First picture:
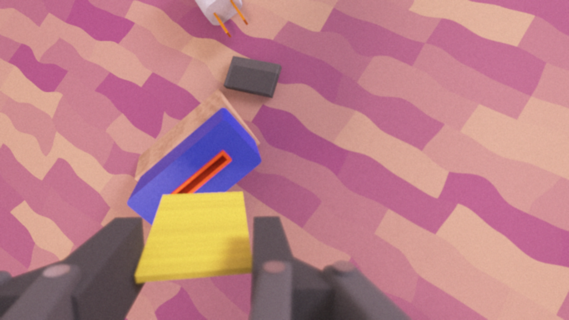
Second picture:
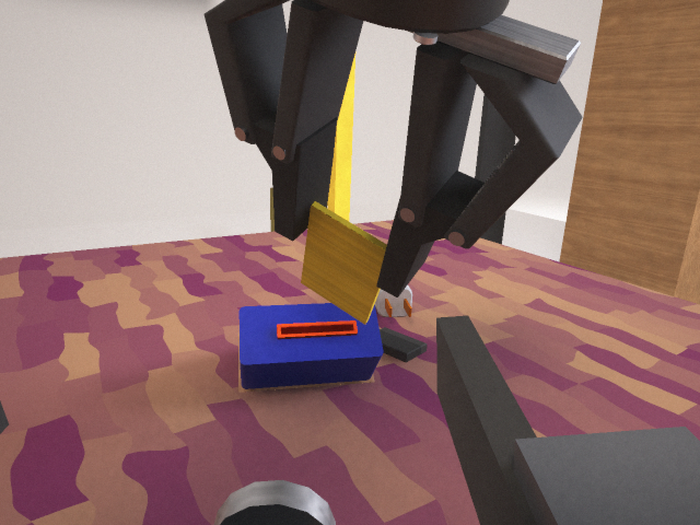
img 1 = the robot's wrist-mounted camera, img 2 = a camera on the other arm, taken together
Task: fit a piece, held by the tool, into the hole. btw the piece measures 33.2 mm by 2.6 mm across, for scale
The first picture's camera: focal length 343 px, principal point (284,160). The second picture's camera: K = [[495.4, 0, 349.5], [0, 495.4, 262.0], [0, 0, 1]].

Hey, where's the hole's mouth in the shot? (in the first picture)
(199,179)
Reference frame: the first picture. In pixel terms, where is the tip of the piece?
(203,195)
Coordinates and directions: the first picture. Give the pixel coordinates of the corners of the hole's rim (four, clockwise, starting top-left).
(171,198), (222,155), (227,160), (176,203)
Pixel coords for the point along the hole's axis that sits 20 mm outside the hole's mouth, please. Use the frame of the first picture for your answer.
(196,197)
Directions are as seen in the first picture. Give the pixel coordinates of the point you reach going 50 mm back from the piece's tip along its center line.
(196,271)
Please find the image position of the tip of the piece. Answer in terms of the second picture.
(334,301)
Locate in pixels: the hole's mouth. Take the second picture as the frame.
(317,328)
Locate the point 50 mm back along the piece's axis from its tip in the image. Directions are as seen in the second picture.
(351,229)
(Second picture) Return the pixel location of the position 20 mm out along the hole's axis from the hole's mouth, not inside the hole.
(322,307)
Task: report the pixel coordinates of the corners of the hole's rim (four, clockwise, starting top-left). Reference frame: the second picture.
(280,327), (353,323), (354,330), (281,334)
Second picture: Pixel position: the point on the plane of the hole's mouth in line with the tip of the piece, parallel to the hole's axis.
(327,328)
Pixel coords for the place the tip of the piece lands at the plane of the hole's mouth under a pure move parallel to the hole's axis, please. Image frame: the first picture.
(205,173)
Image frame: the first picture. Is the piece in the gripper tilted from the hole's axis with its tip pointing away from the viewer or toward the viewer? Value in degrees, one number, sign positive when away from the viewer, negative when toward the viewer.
0
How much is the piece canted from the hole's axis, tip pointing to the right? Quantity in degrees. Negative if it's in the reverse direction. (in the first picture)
0
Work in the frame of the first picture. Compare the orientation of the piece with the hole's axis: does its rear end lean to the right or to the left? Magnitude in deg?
0°
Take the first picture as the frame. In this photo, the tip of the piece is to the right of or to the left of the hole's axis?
right
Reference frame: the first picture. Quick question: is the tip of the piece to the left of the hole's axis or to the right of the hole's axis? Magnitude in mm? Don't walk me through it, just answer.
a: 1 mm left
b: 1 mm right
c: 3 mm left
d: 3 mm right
d
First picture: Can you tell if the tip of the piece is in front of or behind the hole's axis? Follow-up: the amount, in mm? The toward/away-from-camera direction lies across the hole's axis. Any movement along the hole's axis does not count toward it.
in front, 3 mm
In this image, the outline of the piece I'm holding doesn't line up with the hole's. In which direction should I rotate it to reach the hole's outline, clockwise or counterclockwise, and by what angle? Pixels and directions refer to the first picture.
Counterclockwise, 41°.
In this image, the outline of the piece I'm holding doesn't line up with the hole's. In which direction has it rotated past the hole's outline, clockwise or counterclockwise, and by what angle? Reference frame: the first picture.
Clockwise, 41°.
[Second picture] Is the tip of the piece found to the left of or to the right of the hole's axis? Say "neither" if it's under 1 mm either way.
right
